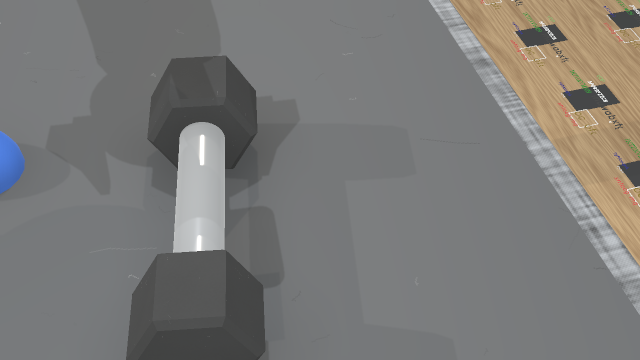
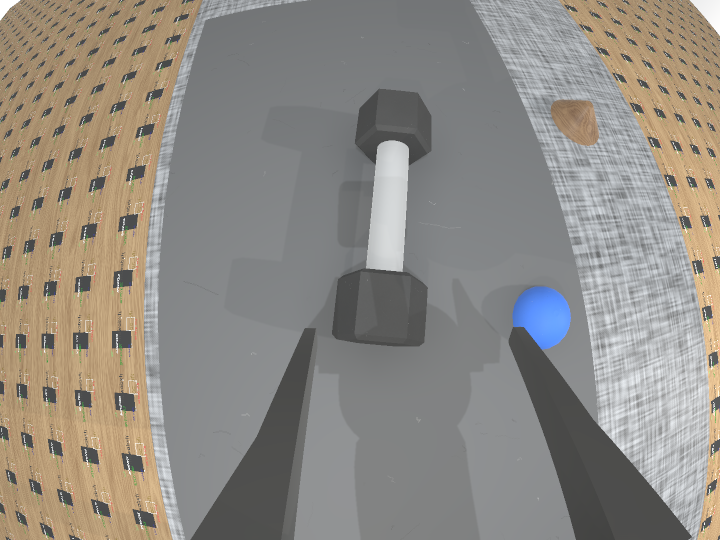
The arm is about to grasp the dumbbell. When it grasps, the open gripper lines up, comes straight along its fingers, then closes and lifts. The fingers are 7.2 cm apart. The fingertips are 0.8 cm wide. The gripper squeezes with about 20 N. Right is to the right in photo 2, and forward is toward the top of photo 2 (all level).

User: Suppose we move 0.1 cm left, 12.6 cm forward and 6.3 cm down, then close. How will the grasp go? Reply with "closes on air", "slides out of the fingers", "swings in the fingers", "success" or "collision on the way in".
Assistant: closes on air
